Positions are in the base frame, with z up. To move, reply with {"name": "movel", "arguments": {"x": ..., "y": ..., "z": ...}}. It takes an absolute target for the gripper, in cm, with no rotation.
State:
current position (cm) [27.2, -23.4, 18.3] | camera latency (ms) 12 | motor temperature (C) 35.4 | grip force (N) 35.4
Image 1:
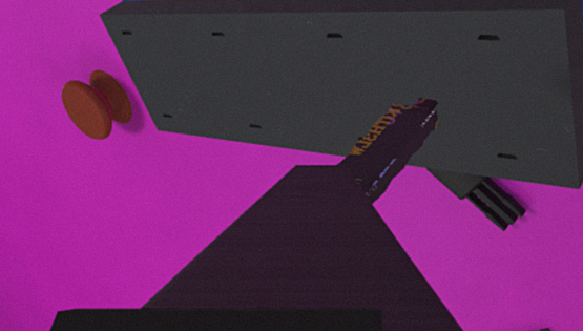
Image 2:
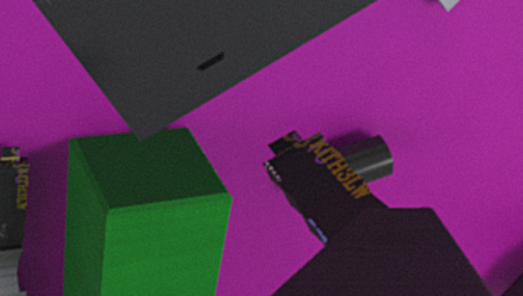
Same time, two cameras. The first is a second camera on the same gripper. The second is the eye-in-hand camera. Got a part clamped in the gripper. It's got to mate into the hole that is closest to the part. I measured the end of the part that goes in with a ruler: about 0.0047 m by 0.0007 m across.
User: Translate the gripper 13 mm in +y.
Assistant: {"name": "movel", "arguments": {"x": 27.2, "y": -22.1, "z": 18.3}}
